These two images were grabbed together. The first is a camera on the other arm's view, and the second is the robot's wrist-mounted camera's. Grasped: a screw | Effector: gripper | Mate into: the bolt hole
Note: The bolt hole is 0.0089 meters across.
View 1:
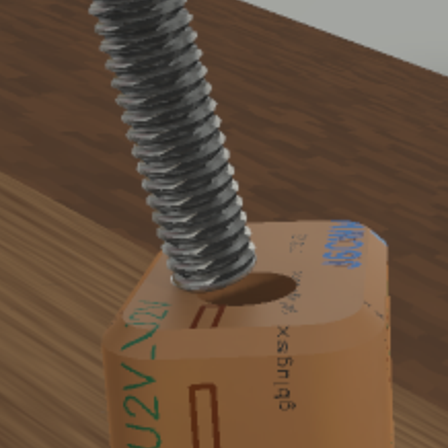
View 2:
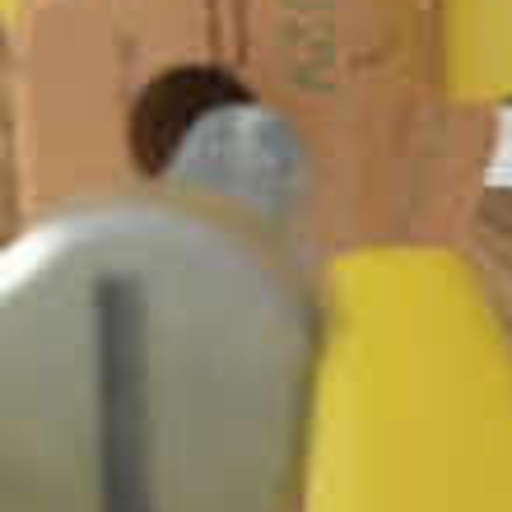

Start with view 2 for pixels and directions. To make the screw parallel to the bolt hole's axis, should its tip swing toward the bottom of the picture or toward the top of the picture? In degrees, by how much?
11° up
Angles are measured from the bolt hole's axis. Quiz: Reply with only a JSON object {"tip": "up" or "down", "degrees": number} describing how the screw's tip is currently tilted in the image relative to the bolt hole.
{"tip": "down", "degrees": 11}
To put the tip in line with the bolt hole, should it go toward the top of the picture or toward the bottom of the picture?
Up
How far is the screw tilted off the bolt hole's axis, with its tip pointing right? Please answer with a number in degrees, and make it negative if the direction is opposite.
-9
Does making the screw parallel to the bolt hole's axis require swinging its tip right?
Yes
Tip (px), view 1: (215, 271)
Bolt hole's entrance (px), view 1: (247, 288)
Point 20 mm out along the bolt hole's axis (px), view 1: (233, 65)
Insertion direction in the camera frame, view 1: [0.02, 0.98, 0.20]
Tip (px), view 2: (243, 169)
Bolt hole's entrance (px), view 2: (197, 133)
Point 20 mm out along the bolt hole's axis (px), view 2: (103, 264)
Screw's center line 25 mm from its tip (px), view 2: (201, 253)
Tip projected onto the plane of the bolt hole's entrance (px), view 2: (247, 163)
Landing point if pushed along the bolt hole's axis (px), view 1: (216, 282)
